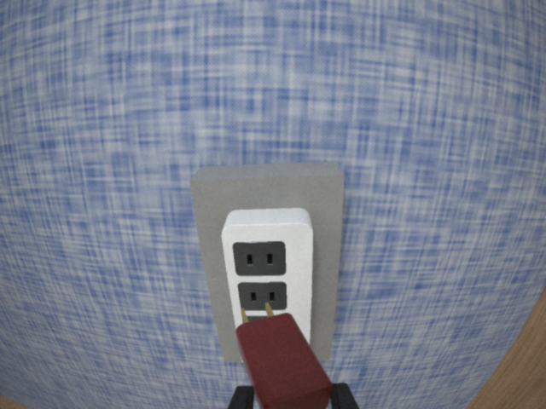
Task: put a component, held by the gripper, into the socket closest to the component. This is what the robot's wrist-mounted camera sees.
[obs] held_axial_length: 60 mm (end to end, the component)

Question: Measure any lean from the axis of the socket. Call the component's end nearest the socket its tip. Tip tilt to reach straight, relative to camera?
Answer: 2° toward the camera.

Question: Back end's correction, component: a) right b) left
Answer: b

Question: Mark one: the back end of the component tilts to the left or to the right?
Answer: right

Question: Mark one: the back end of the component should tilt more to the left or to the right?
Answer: left
